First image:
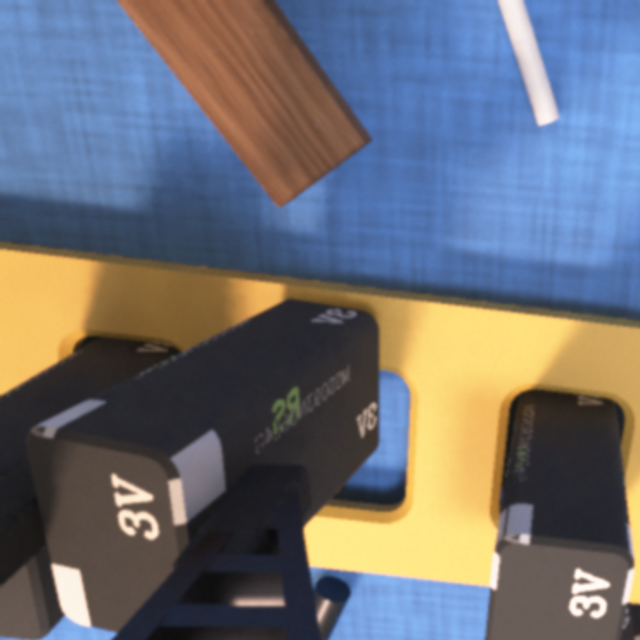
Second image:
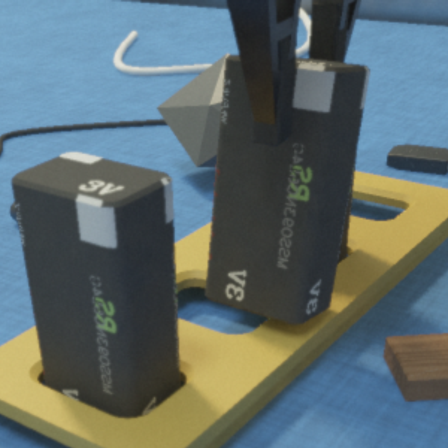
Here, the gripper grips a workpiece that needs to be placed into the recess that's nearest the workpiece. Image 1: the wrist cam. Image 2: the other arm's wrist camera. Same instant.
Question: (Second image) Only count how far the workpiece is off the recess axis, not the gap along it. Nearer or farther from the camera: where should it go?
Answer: farther
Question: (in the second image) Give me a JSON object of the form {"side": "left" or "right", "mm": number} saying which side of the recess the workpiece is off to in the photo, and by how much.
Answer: {"side": "right", "mm": 16.1}
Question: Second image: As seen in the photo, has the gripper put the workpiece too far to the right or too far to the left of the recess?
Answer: It has put it too far to the right.
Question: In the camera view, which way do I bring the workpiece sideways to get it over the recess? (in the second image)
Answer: To the left
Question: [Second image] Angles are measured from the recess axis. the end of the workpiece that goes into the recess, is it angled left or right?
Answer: left
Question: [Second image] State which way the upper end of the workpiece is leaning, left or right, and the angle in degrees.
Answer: Right, 5.2 degrees
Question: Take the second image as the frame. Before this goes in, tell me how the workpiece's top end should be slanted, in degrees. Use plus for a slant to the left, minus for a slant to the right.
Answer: +5.2°
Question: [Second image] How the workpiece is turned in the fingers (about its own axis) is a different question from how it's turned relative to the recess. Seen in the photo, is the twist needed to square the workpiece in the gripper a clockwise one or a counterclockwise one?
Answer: It's a counterclockwise twist.
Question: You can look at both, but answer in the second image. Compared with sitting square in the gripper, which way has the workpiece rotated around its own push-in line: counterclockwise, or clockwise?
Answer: It has rotated clockwise, by 5.5 degrees.
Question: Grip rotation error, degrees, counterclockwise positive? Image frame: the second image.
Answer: -5.5°
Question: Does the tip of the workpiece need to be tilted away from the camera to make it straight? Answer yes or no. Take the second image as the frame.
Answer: yes
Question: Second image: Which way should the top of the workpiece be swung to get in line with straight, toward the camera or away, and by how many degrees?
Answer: Toward the camera, 8.7°
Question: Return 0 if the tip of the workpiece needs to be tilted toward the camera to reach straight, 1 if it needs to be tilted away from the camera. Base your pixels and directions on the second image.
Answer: 1
